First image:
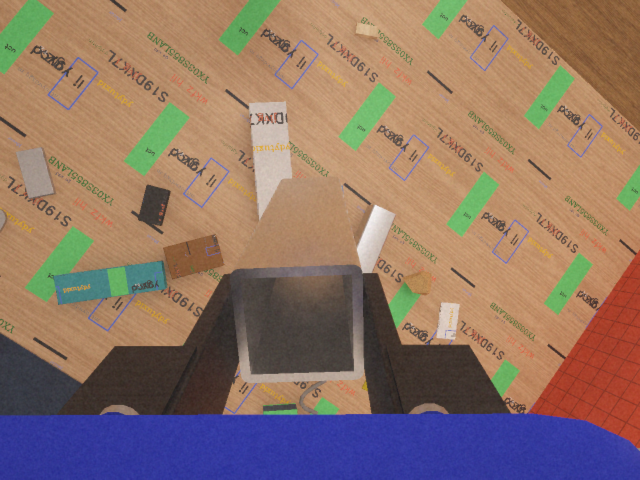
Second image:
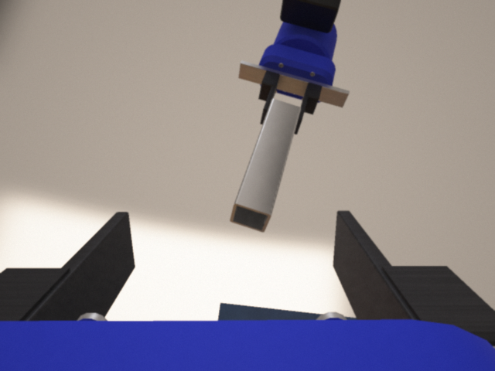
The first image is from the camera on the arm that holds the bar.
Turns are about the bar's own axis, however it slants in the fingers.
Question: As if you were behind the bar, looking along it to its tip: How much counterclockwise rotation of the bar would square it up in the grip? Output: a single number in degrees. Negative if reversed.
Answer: -1.9

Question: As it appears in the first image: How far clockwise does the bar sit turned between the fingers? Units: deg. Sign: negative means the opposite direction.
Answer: -1.9

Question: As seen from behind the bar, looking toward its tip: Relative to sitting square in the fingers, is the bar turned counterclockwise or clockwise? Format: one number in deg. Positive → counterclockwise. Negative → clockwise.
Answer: 1.9
